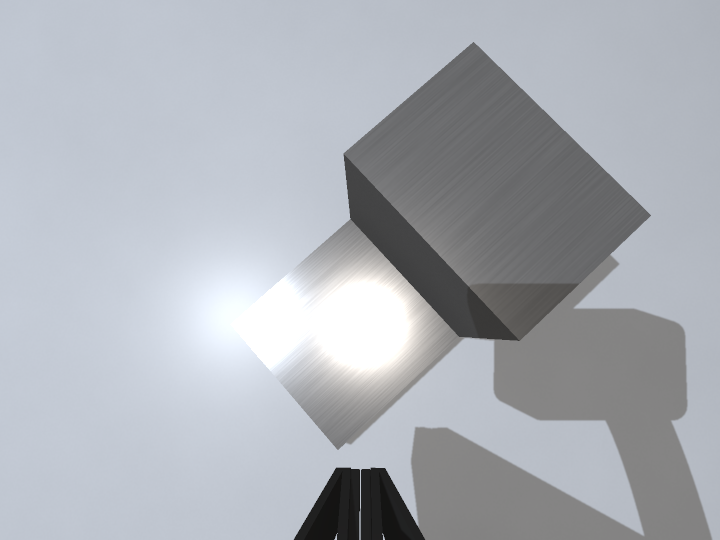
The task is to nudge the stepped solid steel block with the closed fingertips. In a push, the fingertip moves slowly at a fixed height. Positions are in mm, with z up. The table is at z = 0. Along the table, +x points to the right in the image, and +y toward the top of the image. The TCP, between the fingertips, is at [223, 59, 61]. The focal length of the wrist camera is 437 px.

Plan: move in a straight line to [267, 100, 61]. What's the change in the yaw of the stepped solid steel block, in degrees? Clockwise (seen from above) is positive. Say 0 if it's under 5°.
-24
